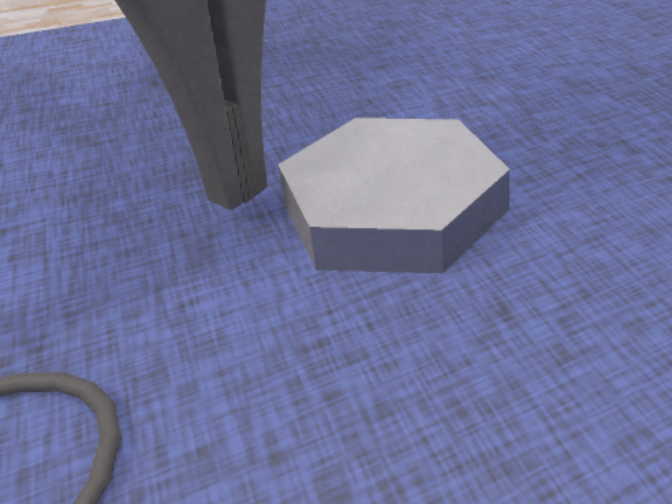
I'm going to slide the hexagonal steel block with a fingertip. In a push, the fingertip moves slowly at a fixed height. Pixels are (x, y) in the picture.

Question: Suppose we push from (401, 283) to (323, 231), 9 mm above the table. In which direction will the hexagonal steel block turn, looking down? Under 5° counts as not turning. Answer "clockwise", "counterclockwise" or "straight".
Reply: clockwise
